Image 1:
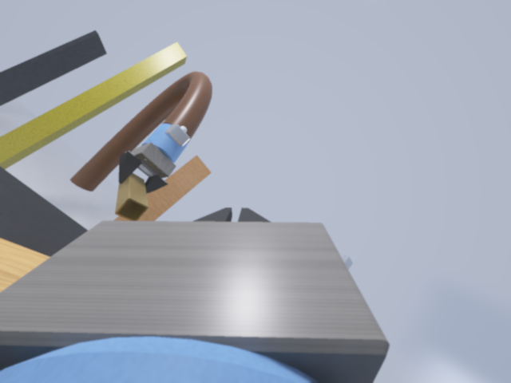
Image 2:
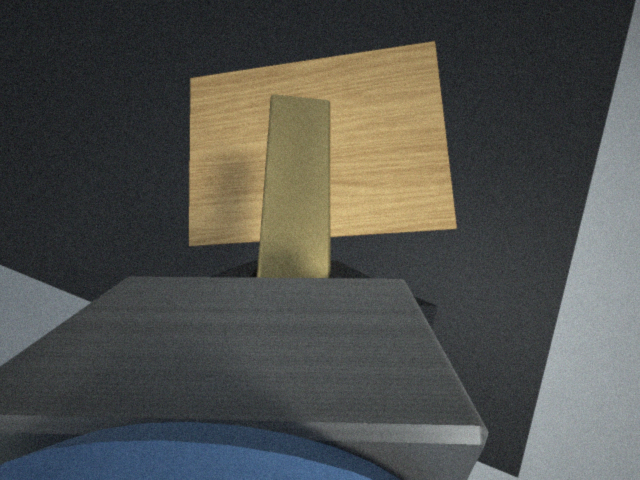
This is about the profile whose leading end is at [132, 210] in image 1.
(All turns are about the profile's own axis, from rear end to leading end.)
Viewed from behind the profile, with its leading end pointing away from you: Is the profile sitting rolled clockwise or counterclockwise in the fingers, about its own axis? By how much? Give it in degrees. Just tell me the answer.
8 degrees clockwise
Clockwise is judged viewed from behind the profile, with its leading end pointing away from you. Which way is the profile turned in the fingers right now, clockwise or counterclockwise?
Clockwise
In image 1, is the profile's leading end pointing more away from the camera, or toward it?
Toward
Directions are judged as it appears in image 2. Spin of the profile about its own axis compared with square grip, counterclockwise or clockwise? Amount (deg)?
8 degrees clockwise
